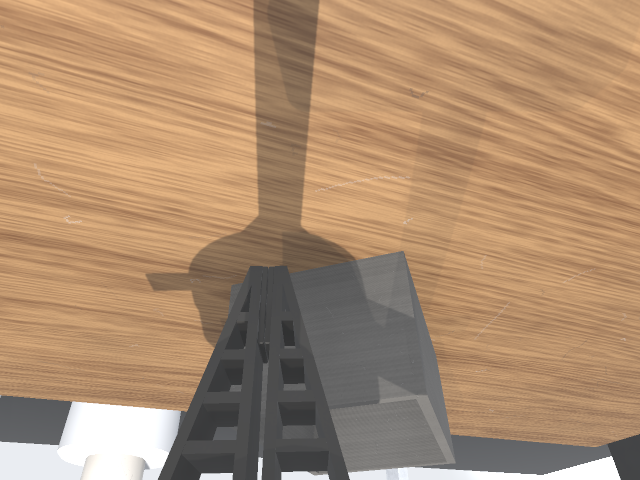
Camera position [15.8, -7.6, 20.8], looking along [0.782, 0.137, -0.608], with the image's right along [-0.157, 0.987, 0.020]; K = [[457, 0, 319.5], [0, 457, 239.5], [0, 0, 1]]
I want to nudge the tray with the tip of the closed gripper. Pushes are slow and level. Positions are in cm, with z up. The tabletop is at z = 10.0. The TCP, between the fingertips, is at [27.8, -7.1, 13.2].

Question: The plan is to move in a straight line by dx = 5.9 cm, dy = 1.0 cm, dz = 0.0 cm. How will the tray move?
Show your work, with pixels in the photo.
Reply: The push goes from [270, 278] to [285, 356].
In the photo, it goes mostly down.
The center of mass is at [351, 369]. Projected to the push's height, it's at [352, 385].
The push's line passes left of the center of mass.
Pushing down, left of the center of mass, turns it counterclockwise.
Answer: It slides, and turns counterclockwise by about 5° (seen from above).

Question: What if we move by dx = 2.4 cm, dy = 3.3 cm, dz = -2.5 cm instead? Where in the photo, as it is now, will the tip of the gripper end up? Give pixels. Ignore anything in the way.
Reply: [353, 262]

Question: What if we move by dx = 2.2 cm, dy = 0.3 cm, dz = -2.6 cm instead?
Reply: [276, 253]

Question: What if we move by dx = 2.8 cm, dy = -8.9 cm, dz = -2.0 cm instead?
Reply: [16, 255]
